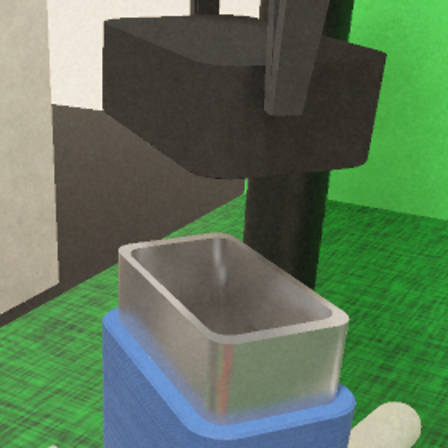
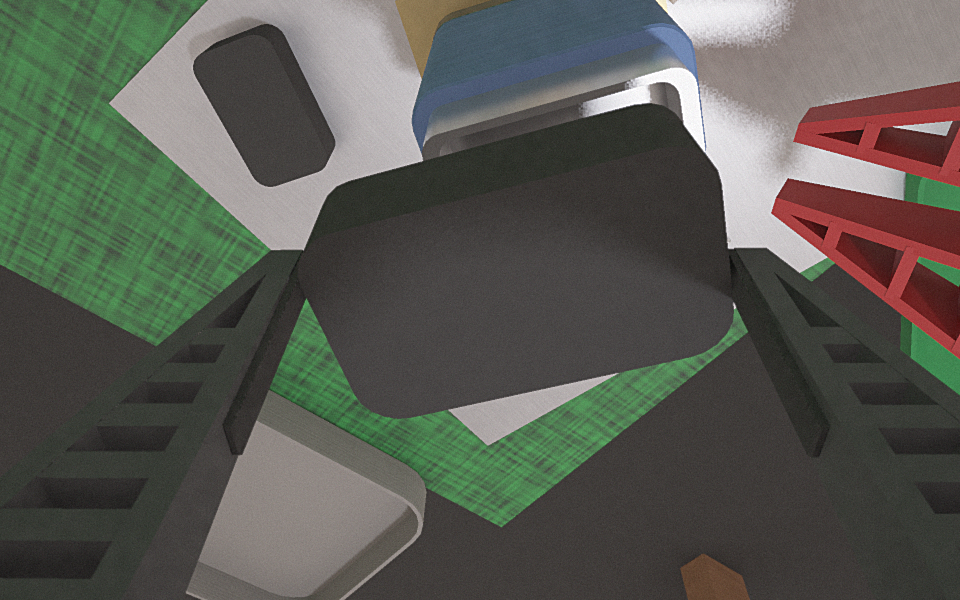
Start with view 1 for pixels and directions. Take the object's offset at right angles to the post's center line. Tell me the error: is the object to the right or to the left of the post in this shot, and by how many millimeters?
To the left, 2.3 millimeters

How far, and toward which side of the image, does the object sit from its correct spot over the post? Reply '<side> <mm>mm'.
left 2.3mm

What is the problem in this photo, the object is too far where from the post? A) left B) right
A

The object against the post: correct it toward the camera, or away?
toward the camera

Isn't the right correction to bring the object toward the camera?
Yes

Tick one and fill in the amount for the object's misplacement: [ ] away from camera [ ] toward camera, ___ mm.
Away from camera, 10.6 mm
